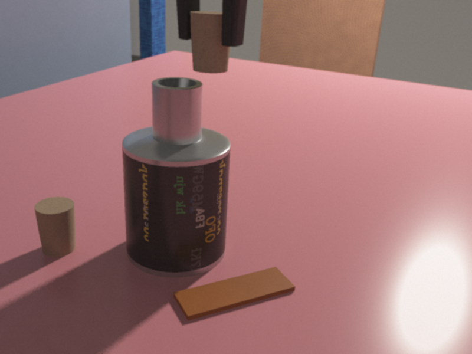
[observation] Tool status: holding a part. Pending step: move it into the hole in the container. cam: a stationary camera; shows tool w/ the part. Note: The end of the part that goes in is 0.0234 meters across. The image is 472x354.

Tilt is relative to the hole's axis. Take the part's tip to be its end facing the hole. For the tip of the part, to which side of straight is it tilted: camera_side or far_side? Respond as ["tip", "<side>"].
["tip", "camera_side"]
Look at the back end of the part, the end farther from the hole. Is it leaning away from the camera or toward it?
Away
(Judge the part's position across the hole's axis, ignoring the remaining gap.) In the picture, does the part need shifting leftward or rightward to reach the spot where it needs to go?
It needs shifting leftward.
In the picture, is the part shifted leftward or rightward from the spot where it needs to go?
It's shifted rightward.
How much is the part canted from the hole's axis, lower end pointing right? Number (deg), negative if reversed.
+1
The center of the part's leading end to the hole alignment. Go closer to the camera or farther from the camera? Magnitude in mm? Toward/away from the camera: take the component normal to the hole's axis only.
Hard to tell from this view: probably between 10 mm closer and 2 mm farther. I'd look again from closer, or from another side.
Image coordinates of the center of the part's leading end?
(210, 70)
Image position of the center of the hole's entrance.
(177, 82)
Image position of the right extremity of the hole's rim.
(196, 83)
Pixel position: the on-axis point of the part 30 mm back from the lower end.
(211, 19)
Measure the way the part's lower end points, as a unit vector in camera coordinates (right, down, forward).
[-0.04, 0.93, 0.36]
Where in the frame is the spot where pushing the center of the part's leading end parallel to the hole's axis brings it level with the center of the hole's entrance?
(209, 82)
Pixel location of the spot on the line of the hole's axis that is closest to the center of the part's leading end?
(177, 70)
